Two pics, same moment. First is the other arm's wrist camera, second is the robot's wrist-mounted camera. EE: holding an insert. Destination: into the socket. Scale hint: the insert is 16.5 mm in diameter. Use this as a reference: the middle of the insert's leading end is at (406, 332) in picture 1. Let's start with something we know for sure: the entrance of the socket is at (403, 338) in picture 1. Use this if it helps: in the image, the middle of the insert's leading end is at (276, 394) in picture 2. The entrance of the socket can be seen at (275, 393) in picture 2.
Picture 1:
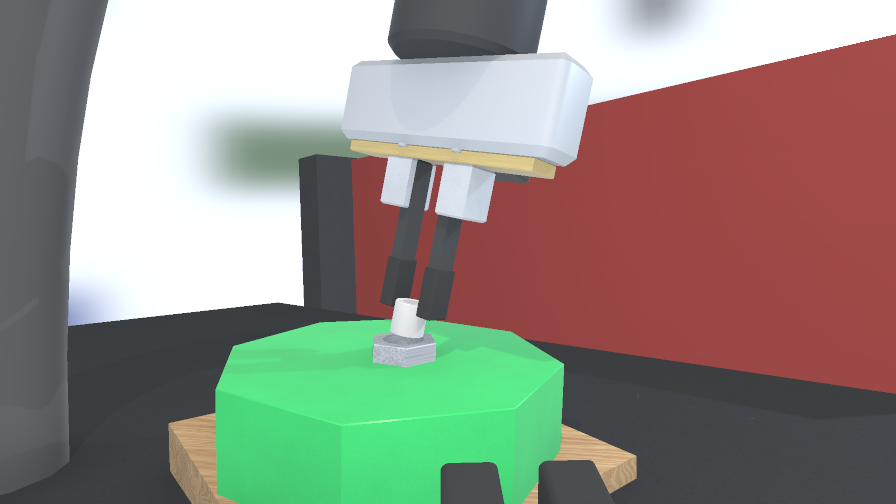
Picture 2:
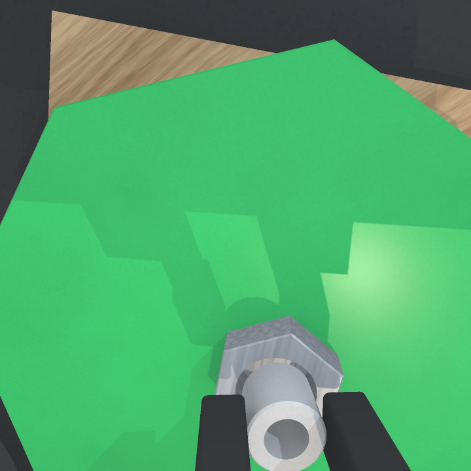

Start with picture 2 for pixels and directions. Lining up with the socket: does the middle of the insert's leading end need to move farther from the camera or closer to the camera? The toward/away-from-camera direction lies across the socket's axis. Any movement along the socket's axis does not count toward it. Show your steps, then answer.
Picture 2: leading end at (276, 394), socket at (275, 393)
Picture 1: leading end at (406, 332), socket at (403, 338)
Let g be the gap along the axis, d the offset away from picture 2's camera, and s the offset to the right in picture 2
s ≈ 0.1 mm
In picture 2 it looks 0.2 mm out along the axis: 0.63 g + 0.78 d = 0.2
In picture 1 it looks 2.9 mm out along the axis: 0.97 g - 0.19 d - 0.17 s = 2.9
Solving: g = 2.6 mm, d = -1.9 mm
Answer: farther

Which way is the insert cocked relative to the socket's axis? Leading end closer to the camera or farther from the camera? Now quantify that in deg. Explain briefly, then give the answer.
If it were straight, the insert would be seen about 39° from end-on
It's seen about 33° from end-on
Its tail end leans 39 - 33 = 6° closer to the camera, so its leading end points farther from the camera
Answer: 6° farther

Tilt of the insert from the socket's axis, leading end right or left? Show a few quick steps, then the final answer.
Leading end at (276, 394)
10 mm back along its center line: (282, 420)
If it were straight, that would be at (276, 425)
The difference has a component of 5.7 px right
At about 4.66 px/mm, that's 5.7 / 4.66 = 1.2 mm
Its tail end leans asin(1.2 / 10) = 7° that way, so its leading end points left
Answer: left
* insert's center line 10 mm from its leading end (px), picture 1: (410, 313)
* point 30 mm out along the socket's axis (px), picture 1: (404, 278)
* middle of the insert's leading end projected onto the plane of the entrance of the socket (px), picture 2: (276, 386)
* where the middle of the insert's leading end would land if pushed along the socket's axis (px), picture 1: (406, 338)
